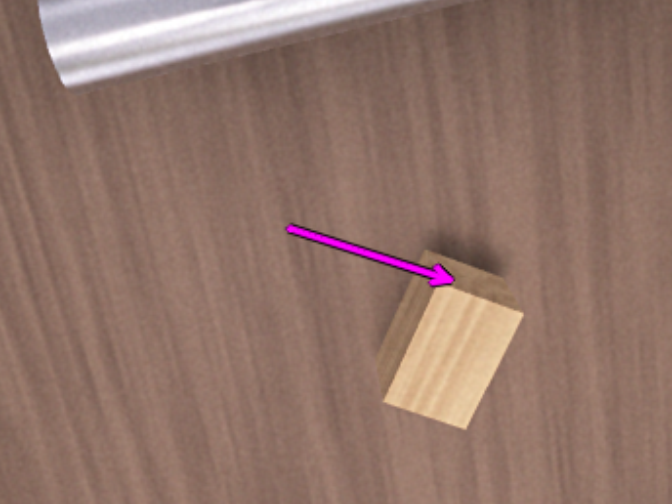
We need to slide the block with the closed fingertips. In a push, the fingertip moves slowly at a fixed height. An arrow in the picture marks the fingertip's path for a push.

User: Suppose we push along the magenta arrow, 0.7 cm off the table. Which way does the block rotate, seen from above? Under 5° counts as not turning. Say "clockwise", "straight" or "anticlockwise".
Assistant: clockwise
